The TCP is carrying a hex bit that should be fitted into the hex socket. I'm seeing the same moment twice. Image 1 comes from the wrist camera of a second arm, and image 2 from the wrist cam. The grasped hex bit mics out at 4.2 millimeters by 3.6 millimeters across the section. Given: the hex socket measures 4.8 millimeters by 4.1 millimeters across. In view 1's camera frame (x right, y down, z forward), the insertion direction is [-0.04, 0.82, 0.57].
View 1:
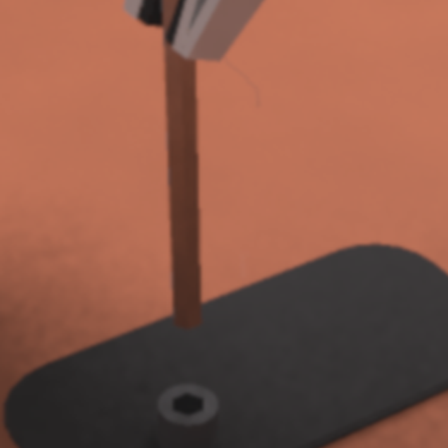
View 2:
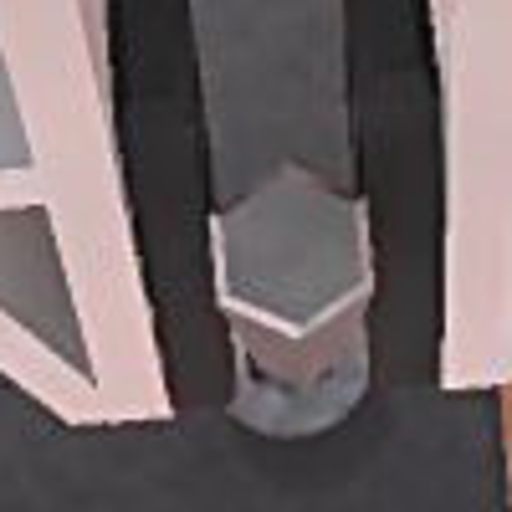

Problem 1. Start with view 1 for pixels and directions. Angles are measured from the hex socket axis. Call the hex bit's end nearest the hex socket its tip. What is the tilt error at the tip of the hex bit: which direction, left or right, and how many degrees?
Right, 2°
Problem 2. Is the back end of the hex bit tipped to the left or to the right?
left
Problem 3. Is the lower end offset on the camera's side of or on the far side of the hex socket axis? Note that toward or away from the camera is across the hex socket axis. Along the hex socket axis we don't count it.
Camera's side
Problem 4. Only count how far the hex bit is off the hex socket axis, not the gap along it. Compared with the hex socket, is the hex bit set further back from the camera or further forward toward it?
Further forward
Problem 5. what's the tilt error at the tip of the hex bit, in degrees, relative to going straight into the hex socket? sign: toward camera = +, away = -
-2°
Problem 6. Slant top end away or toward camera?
away
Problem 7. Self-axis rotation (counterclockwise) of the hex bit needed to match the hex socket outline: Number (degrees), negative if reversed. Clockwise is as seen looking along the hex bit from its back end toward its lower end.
-1
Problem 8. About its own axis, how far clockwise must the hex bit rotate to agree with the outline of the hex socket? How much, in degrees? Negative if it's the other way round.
1
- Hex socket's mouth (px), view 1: [188, 404]
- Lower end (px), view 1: [187, 320]
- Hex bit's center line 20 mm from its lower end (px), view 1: [183, 195]
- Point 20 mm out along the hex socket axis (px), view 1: [191, 285]
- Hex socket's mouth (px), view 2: [289, 350]
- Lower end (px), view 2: [297, 339]
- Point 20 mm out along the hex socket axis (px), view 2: [283, 311]
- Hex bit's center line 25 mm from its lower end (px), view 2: [295, 313]
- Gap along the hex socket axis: 15 mm
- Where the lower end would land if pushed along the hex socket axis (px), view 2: [300, 365]
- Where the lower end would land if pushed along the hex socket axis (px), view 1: [185, 408]
